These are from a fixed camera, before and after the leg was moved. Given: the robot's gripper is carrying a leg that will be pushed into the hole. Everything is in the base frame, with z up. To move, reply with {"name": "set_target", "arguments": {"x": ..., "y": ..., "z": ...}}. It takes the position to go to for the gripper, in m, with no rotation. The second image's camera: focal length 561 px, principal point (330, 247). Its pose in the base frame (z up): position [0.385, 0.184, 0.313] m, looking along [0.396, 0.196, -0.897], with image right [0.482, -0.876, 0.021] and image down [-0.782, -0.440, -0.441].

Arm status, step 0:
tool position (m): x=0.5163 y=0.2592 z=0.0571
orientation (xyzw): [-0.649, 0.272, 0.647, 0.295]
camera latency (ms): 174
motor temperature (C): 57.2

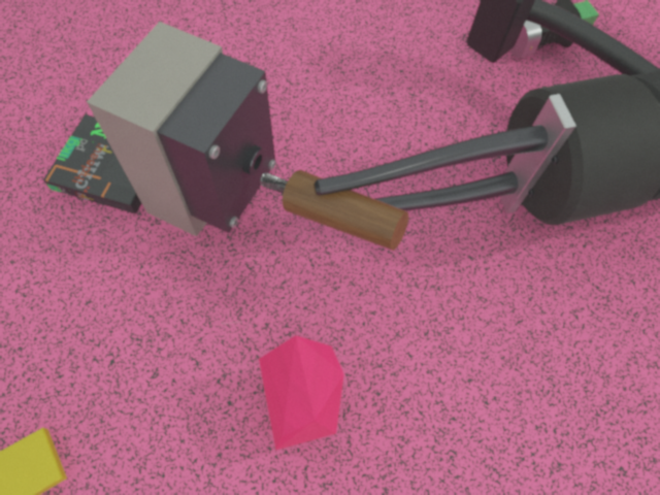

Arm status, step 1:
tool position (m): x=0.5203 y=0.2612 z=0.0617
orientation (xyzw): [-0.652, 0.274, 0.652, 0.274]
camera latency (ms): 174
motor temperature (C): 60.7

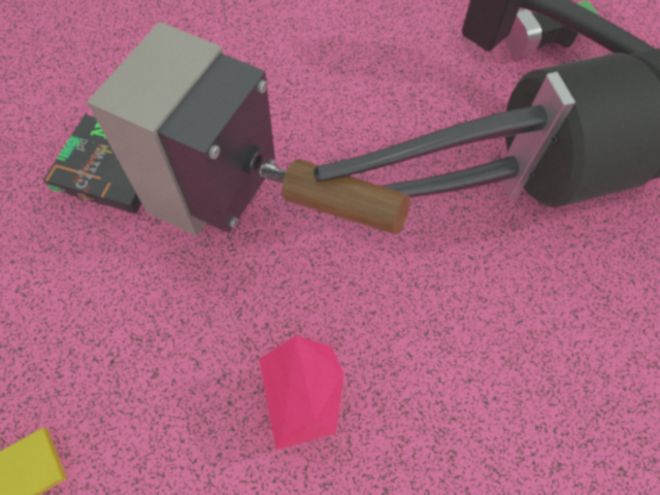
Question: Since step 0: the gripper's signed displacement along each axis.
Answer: x=0.0040 y=0.0020 z=0.0046
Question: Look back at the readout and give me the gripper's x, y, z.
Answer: x=0.5203 y=0.2612 z=0.0617
